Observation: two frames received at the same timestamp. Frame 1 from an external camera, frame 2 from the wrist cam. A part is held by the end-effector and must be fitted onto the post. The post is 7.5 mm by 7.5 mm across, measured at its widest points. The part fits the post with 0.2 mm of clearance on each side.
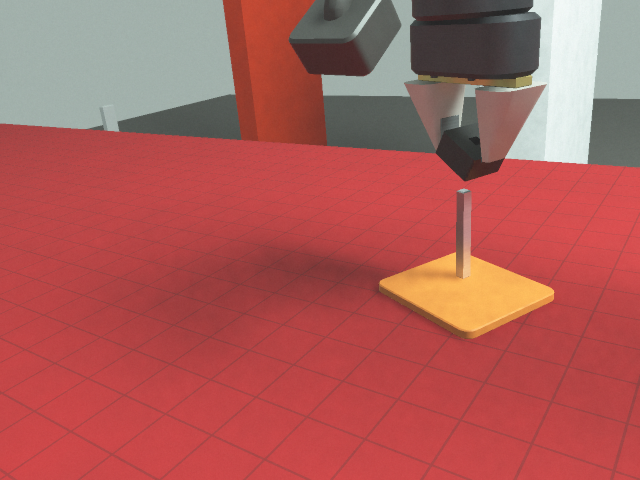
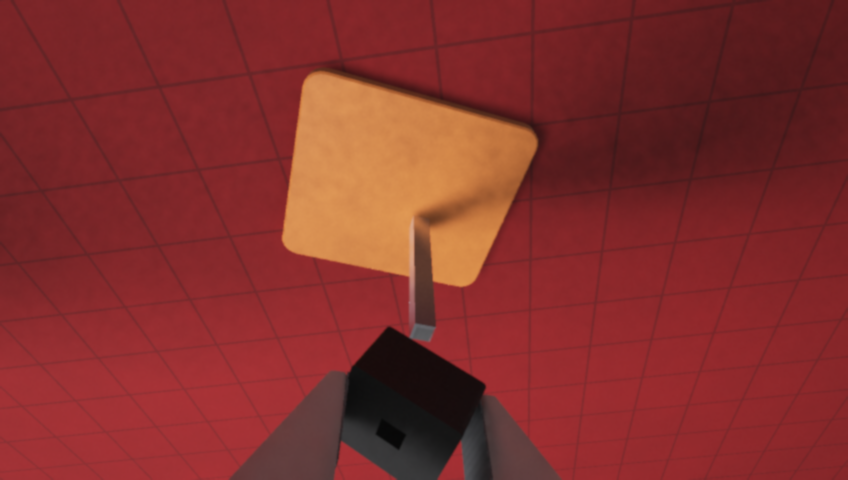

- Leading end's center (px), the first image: (466, 162)
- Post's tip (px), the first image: (463, 190)
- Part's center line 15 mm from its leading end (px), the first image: (474, 145)
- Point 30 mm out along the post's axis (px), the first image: (464, 149)
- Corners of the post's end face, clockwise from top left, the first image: (458, 190), (463, 188), (469, 190), (463, 192)
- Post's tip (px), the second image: (422, 334)
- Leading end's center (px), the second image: (420, 388)
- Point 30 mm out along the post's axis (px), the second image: (425, 412)
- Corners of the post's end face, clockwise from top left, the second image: (416, 327), (433, 330), (428, 341), (412, 338)
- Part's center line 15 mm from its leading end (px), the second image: (397, 424)
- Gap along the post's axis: 21 mm
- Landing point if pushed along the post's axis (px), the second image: (419, 337)
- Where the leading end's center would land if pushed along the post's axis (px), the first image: (466, 189)
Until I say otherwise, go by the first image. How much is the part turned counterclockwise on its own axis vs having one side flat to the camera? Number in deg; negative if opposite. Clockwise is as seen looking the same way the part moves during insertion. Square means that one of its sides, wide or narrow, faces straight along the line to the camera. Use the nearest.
-35
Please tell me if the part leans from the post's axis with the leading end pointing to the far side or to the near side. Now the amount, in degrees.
Far side, 21°
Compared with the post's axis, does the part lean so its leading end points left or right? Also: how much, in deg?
Left, 19°
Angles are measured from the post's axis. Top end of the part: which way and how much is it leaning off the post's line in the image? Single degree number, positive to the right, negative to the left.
19°
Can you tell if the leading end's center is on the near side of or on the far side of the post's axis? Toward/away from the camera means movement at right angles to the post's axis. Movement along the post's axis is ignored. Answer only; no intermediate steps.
Far side
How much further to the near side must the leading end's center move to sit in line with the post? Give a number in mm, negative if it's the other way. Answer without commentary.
1
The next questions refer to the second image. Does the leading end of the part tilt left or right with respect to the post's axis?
Right
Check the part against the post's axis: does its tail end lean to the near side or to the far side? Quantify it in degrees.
Near side, 10°
